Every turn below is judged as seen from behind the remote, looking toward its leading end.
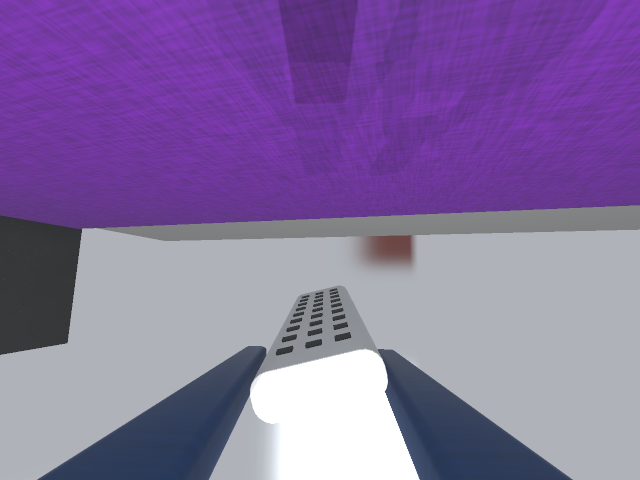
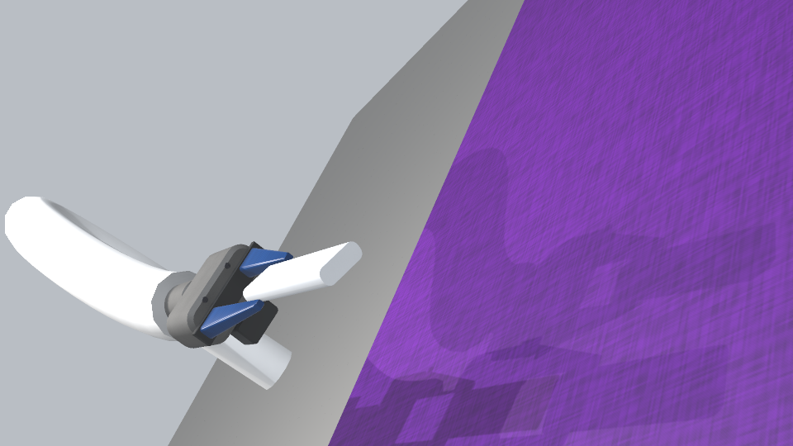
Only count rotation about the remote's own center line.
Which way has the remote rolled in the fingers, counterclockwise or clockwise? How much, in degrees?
15° counterclockwise
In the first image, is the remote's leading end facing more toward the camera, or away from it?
Away
